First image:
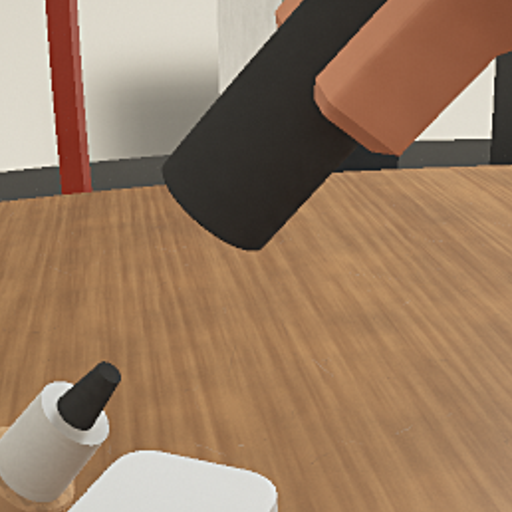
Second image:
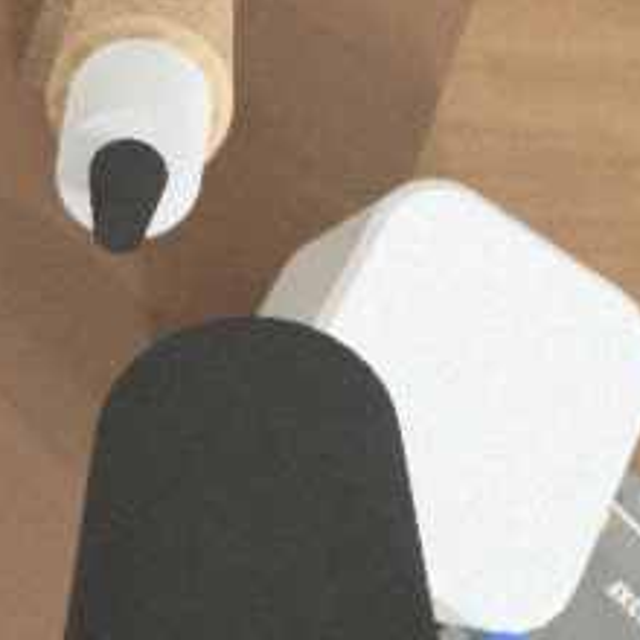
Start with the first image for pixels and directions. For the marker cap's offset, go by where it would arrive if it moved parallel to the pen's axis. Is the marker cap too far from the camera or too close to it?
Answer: Too far from the camera, by 8.4 mm.
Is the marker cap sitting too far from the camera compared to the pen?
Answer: Yes
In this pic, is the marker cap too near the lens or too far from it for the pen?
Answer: Too far
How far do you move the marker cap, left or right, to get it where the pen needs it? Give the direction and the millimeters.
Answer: 4.0 mm right
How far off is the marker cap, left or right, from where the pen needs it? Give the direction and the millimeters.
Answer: 4.0 mm left
